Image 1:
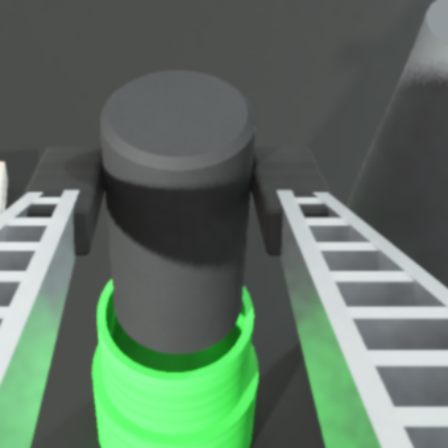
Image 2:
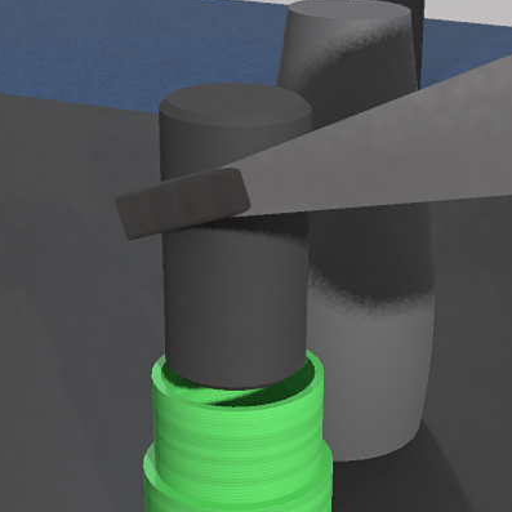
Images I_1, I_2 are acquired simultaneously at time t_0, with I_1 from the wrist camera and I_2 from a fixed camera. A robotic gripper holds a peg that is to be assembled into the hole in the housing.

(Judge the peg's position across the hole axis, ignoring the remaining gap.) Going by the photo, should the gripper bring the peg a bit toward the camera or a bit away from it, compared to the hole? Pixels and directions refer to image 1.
A bit toward the camera, 0.9 mm.
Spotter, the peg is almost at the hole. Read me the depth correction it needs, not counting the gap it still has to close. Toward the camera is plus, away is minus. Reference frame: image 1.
+0.9 mm
